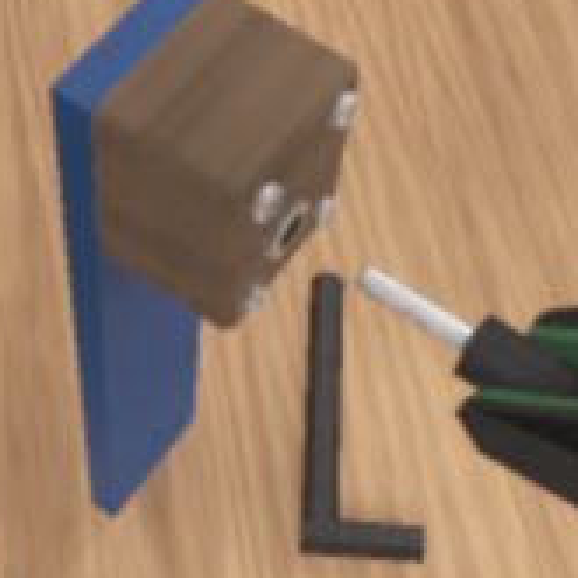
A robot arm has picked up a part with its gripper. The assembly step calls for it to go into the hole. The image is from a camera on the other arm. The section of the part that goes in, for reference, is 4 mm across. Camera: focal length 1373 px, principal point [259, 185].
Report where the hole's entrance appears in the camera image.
[291, 231]

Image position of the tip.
[361, 274]

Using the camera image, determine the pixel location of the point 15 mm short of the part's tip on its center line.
[452, 331]

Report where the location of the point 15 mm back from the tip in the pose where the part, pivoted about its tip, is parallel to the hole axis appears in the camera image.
[452, 331]

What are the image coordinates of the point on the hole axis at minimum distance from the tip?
[360, 274]

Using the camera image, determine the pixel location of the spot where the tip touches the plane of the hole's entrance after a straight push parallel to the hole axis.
[291, 231]
